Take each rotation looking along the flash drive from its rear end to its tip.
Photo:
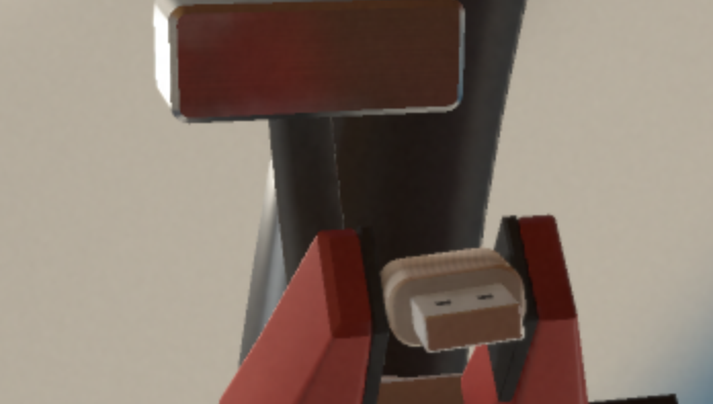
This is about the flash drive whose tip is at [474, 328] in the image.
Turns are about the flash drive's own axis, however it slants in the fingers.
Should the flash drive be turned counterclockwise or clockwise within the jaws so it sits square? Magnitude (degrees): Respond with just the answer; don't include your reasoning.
4.2° counterclockwise
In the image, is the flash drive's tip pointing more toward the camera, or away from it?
Toward
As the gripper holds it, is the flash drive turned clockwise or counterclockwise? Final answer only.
Clockwise
